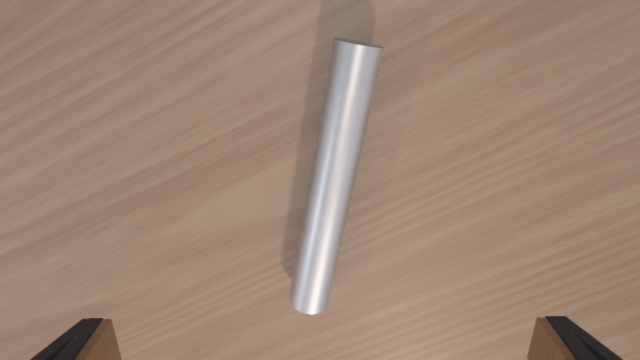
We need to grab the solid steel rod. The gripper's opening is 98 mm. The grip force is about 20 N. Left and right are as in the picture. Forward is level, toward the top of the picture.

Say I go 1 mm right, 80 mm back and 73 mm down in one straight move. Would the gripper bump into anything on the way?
No
